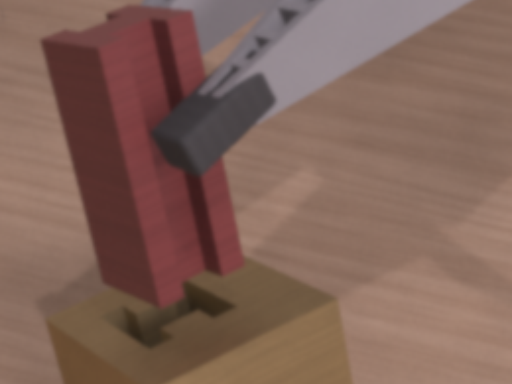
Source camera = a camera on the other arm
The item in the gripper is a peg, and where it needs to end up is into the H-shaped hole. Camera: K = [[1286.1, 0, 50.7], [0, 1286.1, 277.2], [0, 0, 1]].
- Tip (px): [172, 274]
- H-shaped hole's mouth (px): [166, 311]
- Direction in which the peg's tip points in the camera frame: [0.24, 0.89, 0.39]
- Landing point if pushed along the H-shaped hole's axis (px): [181, 313]
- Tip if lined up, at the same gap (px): [157, 273]
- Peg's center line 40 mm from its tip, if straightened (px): [126, 79]

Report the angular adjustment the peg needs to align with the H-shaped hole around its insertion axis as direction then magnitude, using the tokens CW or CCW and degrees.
CW 4

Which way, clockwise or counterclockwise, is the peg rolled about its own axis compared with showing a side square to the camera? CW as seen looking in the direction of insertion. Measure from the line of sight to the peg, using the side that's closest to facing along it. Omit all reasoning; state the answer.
Counterclockwise

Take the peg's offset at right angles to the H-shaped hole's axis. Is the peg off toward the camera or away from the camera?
toward the camera

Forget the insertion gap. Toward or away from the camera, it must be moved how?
Away from the camera

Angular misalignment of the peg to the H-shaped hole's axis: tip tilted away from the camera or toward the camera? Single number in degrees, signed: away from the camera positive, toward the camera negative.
-1
